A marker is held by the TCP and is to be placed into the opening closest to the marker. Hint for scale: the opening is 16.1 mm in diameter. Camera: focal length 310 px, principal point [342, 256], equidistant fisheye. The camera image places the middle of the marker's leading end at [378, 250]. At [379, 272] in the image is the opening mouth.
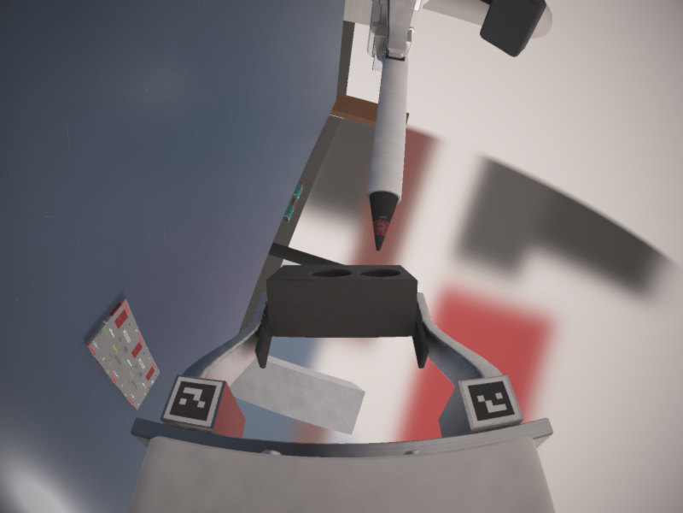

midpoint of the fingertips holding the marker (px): [392, 69]
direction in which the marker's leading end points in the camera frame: [-0.14, 0.96, -0.26]
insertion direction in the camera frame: [0.00, 0.99, 0.14]
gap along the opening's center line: 9.9 mm
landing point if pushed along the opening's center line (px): [377, 275]
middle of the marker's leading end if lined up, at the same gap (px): [379, 248]
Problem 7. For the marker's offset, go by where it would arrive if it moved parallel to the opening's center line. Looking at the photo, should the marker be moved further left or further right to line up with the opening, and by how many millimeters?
Further right, 0.7 mm
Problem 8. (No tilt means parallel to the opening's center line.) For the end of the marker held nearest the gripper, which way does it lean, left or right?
right
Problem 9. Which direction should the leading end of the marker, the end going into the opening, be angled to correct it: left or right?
right
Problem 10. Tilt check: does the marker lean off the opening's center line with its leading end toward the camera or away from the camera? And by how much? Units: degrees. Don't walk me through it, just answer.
24° toward
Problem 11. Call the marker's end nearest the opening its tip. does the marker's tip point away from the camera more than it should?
no
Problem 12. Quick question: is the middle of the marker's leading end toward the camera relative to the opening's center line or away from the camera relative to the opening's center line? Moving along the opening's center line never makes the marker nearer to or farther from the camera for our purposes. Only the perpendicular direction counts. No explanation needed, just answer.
toward
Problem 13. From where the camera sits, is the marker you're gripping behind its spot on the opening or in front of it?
In front
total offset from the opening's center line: 6.9 mm
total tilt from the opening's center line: 24°
